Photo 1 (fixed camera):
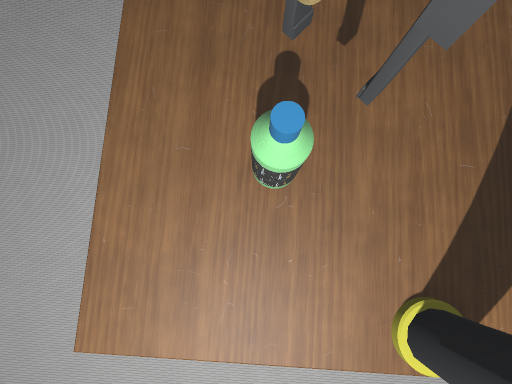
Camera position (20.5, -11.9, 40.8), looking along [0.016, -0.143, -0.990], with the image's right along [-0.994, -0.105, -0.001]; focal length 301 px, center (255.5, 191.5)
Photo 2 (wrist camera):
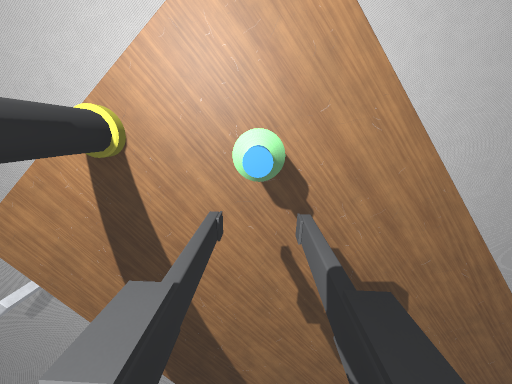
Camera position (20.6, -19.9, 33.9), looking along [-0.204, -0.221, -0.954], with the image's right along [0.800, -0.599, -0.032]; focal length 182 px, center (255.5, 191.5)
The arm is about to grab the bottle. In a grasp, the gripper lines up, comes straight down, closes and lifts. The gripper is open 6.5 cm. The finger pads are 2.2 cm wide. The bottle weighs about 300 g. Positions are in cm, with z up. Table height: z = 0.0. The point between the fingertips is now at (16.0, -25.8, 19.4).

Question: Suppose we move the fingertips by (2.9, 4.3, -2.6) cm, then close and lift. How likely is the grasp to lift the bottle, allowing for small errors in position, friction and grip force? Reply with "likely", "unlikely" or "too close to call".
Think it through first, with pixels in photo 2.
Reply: Open fingertips: (222, 159) and (292, 161)
Their height above the table: 16.7 cm
Way in: clear.
The fingers overlap it by 0.8 cm from their tips.
Width at the pads: 2.7 cm
Once gripped, the pads press on it head-on.
Weight: about 300 g
Center of mass: (259, 152), 0.1 cm horizontally from the middle of where it's gripped
The pads can hold that.
Answer: likely
